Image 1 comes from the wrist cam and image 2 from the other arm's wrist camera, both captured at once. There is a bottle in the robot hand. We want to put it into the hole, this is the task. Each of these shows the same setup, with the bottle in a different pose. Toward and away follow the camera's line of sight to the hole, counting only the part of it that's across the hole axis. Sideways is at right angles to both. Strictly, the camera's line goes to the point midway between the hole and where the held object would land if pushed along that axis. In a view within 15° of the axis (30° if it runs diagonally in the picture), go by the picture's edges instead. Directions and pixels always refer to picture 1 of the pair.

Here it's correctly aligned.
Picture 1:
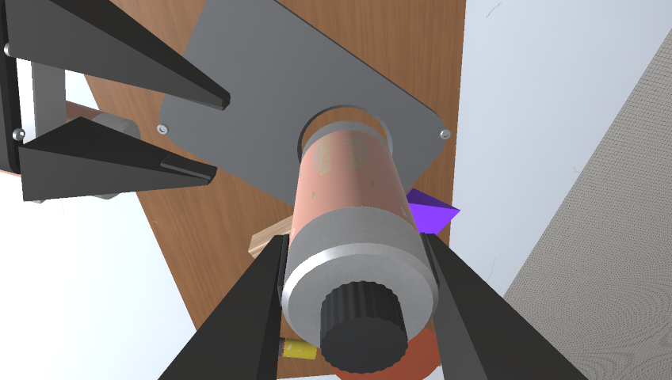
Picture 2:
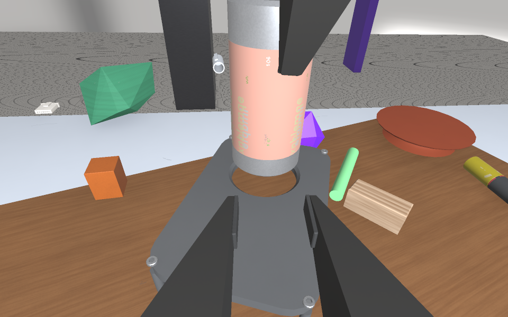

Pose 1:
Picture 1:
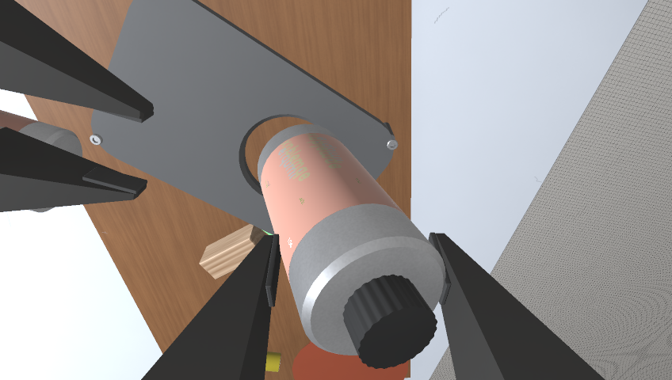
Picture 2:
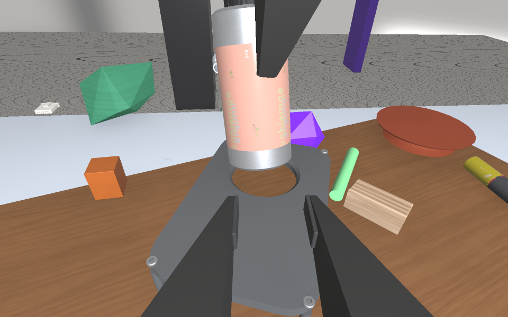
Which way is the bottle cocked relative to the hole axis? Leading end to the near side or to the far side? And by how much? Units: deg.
far side, 4°
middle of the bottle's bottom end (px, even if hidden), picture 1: [302, 165]
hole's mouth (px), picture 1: [289, 162]
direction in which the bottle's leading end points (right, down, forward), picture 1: [-0.31, -0.47, 0.83]

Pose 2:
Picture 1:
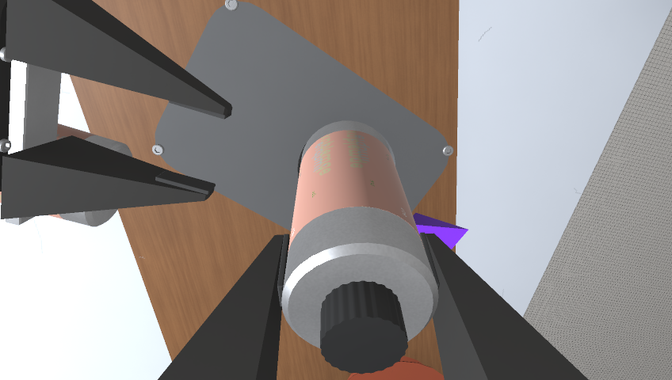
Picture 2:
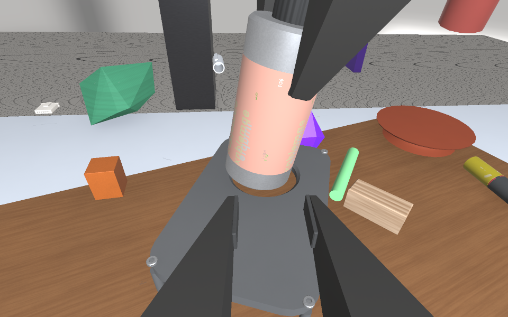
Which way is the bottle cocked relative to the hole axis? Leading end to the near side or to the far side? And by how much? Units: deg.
near side, 8°
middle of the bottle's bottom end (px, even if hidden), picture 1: [346, 161]
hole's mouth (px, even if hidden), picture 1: [346, 170]
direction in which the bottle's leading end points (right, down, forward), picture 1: [-0.02, -0.51, 0.86]

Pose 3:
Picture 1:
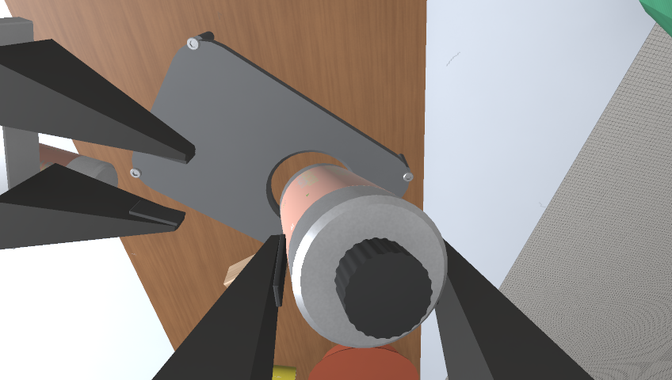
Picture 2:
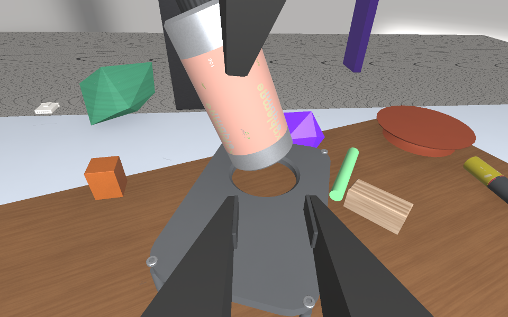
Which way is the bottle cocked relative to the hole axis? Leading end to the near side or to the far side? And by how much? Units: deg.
far side, 20°
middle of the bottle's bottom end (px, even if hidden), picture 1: [322, 205]
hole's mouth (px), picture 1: [312, 192]
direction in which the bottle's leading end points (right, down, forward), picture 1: [-0.18, -0.16, 0.97]

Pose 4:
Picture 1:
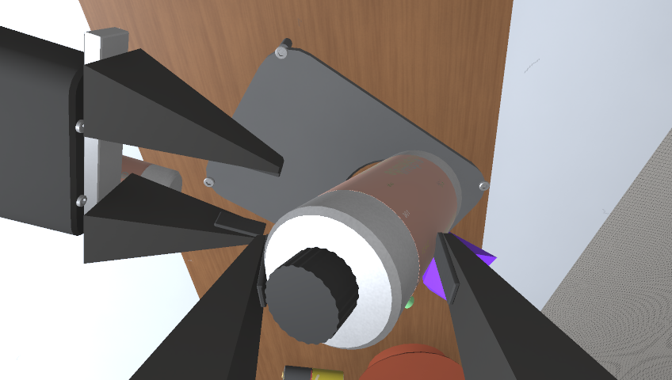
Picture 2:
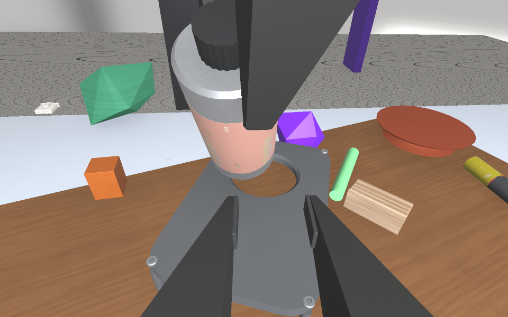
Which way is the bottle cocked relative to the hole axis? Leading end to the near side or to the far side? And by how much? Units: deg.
far side, 23°
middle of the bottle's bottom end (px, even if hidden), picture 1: [416, 193]
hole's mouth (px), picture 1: [385, 201]
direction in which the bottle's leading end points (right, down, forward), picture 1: [0.46, -0.26, 0.85]
